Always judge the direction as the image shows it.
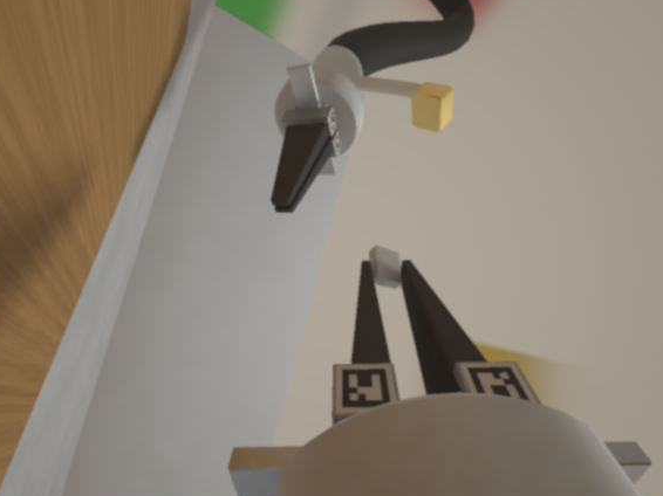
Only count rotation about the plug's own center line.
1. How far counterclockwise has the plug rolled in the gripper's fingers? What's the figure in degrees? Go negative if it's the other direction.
-31

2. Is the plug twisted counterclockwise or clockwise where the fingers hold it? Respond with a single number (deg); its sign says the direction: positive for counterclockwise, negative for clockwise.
-31
